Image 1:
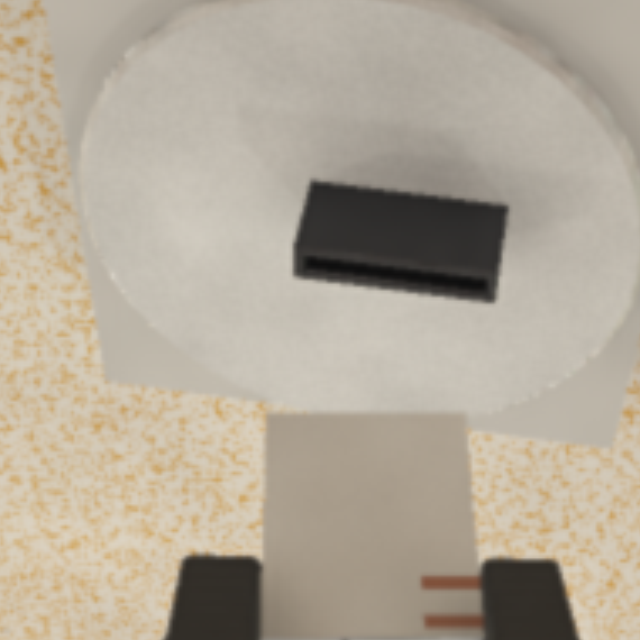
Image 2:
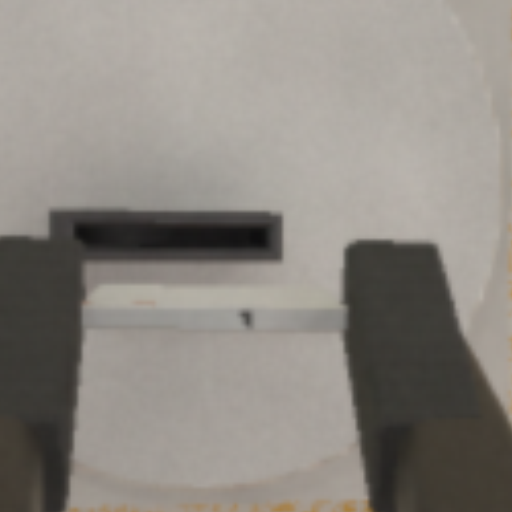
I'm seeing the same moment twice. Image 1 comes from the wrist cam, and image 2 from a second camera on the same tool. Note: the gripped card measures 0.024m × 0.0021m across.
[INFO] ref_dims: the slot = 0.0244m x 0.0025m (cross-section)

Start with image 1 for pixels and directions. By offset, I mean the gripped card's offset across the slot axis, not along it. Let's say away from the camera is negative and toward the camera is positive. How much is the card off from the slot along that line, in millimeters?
+5.4 mm
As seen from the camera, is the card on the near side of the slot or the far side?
near
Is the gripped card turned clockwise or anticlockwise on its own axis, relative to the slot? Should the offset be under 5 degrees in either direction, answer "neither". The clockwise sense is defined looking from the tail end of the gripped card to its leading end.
neither
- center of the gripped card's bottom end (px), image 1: (365, 417)
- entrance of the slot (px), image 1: (394, 276)
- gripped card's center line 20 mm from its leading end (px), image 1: (369, 552)
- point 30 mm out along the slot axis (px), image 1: (361, 444)
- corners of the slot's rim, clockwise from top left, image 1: (306, 258), (485, 281), (483, 294), (306, 271)
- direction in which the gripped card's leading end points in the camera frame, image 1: [-0.04, -0.78, 0.62]
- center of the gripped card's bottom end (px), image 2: (212, 295)
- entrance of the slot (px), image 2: (172, 236)
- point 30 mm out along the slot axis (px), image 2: (216, 245)
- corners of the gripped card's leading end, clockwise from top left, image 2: (100, 284), (323, 287), (323, 306), (100, 304)
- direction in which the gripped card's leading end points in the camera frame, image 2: [-0.03, 0.02, 1.00]
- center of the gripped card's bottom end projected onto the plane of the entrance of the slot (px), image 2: (168, 280)
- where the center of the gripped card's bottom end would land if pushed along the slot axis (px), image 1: (399, 247)
